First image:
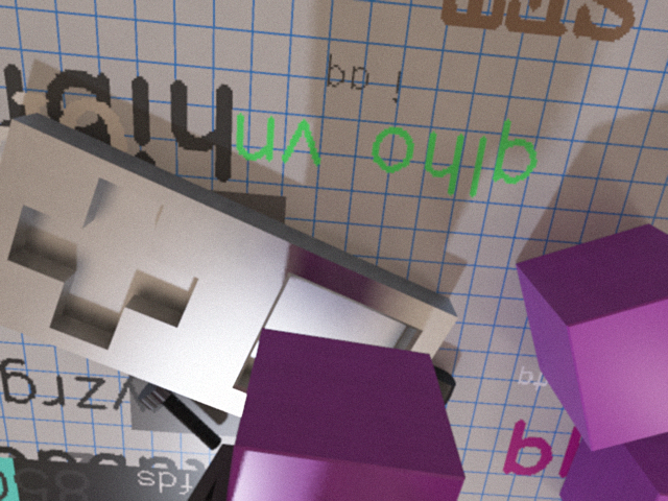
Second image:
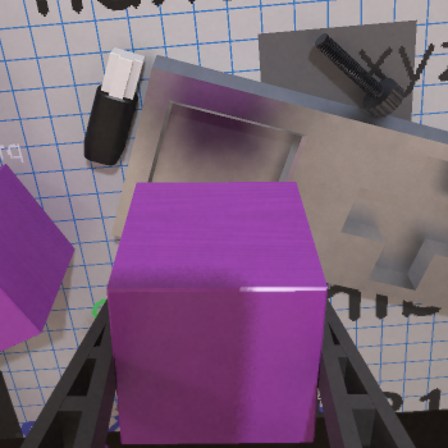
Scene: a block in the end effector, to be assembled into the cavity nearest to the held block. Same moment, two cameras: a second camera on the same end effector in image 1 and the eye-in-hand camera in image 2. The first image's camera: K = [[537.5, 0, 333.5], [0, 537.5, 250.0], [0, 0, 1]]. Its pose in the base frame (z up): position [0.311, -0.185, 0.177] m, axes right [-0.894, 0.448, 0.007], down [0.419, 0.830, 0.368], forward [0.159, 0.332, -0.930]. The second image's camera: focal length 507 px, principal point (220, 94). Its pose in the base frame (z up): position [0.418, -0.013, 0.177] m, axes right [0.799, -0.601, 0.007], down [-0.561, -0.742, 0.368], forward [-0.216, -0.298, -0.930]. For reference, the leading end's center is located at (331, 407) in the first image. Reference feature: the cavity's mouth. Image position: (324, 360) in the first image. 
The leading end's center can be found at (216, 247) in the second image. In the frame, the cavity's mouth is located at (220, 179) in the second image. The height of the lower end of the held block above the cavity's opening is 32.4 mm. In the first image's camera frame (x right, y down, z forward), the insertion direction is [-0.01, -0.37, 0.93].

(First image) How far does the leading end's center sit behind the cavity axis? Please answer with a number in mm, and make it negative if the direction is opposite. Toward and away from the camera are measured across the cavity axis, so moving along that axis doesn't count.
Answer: -4.9
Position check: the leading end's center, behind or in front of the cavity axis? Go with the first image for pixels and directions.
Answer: In front
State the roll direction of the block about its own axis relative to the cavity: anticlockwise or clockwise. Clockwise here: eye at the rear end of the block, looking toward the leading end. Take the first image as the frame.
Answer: Anticlockwise
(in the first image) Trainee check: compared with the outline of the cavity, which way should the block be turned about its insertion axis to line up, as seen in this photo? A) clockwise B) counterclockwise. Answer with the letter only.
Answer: A
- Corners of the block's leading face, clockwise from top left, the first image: (263, 328), (427, 353), (391, 476), (244, 456)
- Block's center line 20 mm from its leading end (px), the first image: (331, 458)
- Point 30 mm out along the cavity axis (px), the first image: (324, 415)
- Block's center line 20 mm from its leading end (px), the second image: (216, 293)
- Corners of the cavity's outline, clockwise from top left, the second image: (172, 105), (303, 138), (262, 244), (142, 217)
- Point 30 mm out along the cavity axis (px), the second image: (220, 229)
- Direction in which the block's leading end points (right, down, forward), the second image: [-0.01, -0.35, 0.94]
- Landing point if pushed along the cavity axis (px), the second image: (216, 191)
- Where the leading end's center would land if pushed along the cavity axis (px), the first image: (331, 348)
